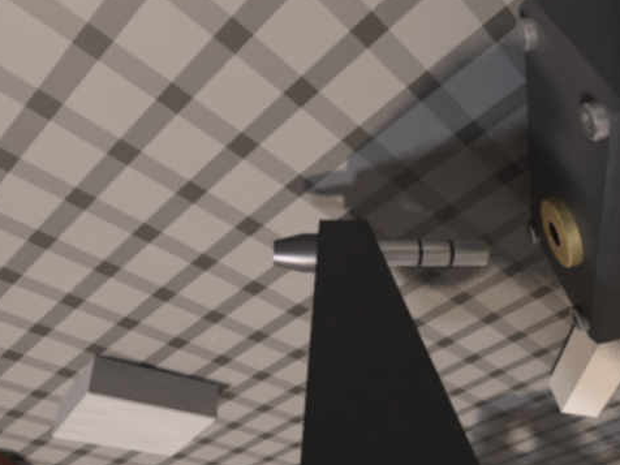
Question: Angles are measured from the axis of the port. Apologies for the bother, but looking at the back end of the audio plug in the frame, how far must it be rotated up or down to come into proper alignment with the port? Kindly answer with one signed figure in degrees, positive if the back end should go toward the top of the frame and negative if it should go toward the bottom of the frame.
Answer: -15°
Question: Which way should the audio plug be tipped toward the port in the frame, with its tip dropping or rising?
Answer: rising
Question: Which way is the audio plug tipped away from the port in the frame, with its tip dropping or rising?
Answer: dropping
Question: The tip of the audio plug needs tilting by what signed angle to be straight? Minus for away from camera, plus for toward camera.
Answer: +13°
